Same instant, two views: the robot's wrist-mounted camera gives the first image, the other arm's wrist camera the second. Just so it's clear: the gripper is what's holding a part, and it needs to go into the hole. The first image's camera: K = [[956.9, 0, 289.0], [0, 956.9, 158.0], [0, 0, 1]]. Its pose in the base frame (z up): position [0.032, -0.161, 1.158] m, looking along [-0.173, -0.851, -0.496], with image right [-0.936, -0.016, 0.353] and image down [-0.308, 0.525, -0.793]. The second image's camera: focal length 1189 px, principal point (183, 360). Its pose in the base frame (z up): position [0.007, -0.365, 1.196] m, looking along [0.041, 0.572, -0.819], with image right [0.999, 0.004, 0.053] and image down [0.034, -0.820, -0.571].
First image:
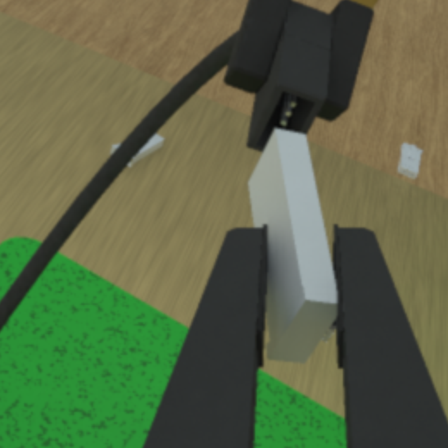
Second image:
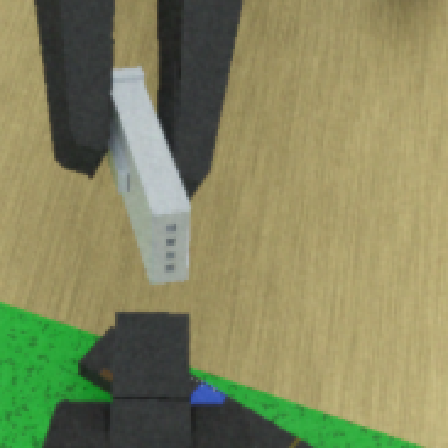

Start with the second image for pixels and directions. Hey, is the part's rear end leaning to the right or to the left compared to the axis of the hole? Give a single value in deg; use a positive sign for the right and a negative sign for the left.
-13
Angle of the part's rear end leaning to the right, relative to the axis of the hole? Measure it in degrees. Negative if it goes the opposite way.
-13
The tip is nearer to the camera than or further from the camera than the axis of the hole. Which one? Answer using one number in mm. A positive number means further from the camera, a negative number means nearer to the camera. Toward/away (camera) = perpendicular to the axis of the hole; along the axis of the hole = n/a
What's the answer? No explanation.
-4.4
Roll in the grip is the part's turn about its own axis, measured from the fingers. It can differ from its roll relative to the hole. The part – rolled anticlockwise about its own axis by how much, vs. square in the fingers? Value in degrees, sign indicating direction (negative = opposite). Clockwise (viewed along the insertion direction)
-22
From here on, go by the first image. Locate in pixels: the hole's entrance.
(285, 124)
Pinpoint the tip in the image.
(276, 157)
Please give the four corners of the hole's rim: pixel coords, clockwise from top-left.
(282, 90), (315, 102), (287, 156), (256, 145)
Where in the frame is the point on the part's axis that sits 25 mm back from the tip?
(300, 301)
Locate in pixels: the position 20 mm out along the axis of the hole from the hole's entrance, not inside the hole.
(273, 214)
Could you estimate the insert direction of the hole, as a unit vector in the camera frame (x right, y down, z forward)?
[0.07, -0.65, 0.76]
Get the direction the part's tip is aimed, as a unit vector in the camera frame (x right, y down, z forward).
[-0.13, -0.71, 0.69]
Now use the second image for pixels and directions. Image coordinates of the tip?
(170, 248)
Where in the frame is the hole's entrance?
(151, 356)
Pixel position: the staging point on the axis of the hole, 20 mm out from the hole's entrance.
(154, 241)
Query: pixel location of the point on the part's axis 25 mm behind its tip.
(129, 129)
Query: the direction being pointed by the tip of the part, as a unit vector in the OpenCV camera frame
[0.22, 0.69, -0.68]
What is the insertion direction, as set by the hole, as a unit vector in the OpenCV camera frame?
[0.00, 0.71, -0.70]
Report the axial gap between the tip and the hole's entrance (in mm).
13.5 mm
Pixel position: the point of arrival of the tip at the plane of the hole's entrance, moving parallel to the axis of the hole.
(170, 328)
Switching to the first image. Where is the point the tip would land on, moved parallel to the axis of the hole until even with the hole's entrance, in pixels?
(283, 99)
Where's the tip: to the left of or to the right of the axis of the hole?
left
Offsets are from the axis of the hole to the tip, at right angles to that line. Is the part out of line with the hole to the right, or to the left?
left
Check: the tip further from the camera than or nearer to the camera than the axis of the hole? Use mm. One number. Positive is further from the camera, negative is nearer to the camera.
-4.8
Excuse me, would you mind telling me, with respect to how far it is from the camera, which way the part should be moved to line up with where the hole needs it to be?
Farther from the camera
